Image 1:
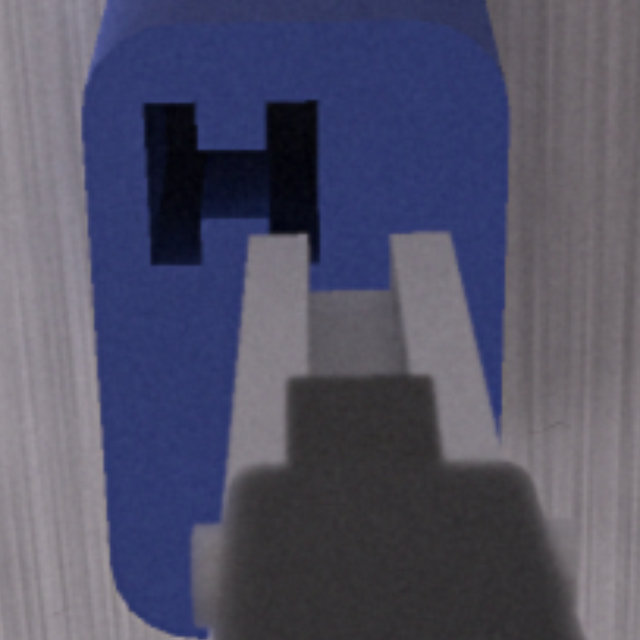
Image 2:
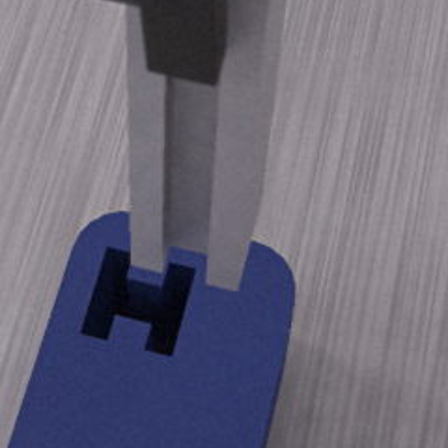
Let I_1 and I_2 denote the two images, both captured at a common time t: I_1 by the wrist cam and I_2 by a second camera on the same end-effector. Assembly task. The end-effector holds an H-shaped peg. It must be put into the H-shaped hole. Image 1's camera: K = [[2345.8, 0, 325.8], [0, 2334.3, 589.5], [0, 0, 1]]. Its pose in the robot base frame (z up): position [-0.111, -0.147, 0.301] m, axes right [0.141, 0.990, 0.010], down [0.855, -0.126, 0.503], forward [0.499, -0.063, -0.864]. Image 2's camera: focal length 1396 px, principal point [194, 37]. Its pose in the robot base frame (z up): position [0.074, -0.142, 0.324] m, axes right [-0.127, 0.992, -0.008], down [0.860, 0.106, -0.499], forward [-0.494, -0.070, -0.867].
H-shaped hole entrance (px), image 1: [232, 184]
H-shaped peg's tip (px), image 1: [350, 328]
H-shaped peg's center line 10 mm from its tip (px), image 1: [352, 357]
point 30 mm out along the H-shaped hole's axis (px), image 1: [225, 288]
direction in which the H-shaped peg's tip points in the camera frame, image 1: [-0.01, -0.38, 0.92]
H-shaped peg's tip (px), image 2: [197, 233]
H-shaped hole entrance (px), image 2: [138, 300]
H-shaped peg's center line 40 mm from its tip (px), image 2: [204, 105]
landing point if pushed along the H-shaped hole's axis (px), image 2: [198, 312]
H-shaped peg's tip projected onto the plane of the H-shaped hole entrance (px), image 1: [343, 176]
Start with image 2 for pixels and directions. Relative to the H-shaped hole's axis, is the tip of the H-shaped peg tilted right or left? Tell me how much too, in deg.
left, 3 degrees
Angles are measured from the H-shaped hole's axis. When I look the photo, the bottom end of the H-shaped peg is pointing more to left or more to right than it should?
left
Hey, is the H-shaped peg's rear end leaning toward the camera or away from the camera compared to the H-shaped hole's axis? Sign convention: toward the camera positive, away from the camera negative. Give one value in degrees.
-7
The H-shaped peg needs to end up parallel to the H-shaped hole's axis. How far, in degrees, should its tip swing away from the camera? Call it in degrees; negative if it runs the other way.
7
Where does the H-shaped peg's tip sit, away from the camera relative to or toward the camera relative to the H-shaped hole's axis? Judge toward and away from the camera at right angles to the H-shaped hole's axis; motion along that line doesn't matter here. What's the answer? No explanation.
toward
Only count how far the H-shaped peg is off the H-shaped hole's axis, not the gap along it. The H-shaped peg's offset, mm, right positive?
12.0 mm
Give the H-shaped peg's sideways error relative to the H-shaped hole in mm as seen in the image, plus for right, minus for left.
+12.0 mm
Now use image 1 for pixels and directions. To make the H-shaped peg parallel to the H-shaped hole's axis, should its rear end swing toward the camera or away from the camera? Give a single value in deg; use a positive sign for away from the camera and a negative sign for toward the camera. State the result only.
8
